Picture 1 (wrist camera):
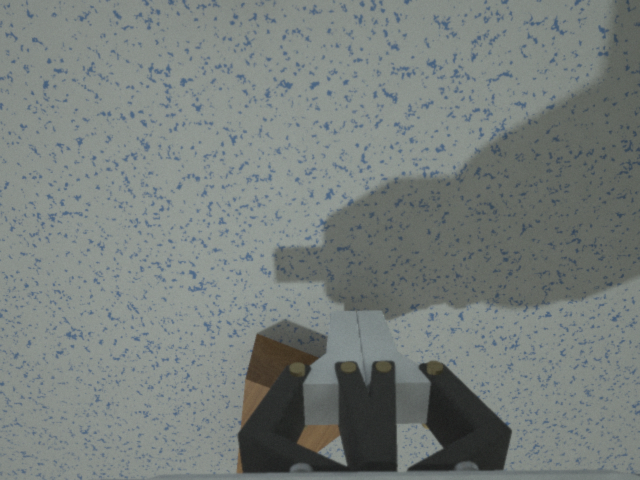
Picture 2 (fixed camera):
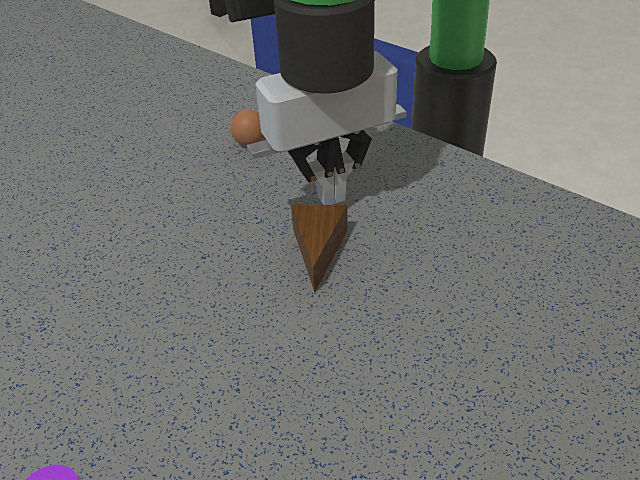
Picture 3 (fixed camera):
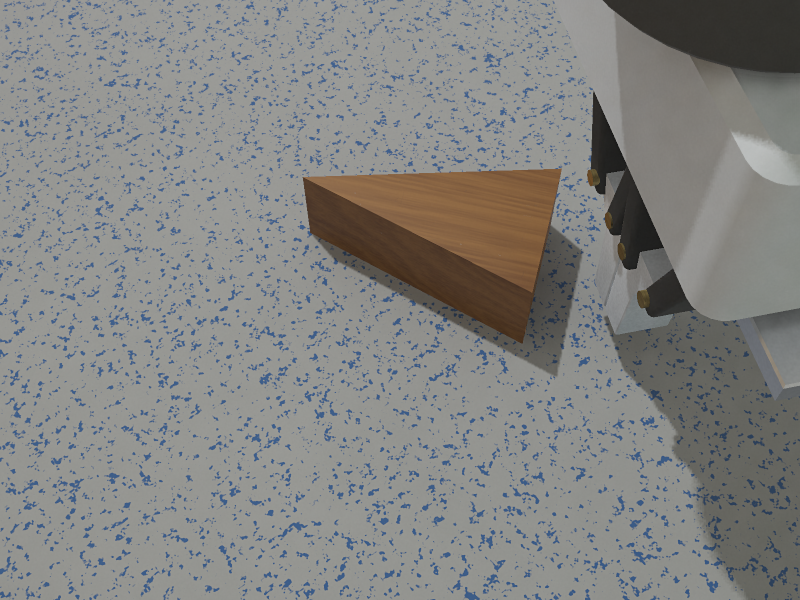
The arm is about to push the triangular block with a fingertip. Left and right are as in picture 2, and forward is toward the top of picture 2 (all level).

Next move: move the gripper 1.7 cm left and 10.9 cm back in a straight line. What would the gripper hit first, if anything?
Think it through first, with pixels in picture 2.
Path of the gripper's tip: (331, 198) to (310, 289)
Height above the table: 1.2 cm to 1.2 cm
After 1.6 cm, a finger hits the triangular block at (320, 204).
Answer: The triangular block
